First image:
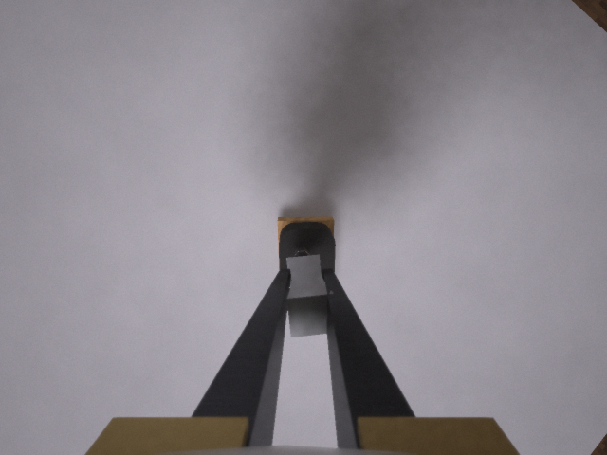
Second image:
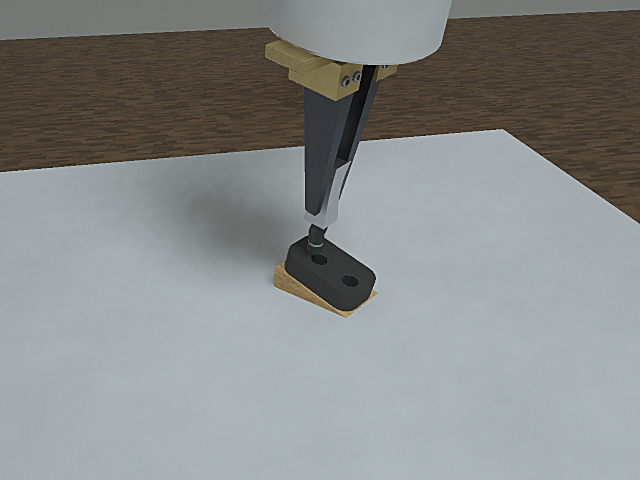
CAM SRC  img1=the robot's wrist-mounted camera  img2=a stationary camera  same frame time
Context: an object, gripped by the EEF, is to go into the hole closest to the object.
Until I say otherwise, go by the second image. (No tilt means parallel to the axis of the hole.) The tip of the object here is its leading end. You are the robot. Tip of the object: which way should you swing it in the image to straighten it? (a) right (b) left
b
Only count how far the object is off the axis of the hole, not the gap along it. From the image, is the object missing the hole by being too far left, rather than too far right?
Yes
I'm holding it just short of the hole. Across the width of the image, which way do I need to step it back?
To the right.
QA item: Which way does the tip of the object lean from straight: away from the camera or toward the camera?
The tip leans 3.2° toward the camera.
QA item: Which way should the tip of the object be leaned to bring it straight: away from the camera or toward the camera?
The tip should be leaned 3.2° away from the camera.
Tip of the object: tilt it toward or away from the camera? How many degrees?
Away, 3.2°
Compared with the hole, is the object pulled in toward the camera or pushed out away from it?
Pushed out
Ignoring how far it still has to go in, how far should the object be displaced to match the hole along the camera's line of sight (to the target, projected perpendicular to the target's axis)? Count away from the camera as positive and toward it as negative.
-2 mm
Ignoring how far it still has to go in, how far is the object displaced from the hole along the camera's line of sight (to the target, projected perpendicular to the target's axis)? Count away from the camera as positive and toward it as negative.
+2 mm
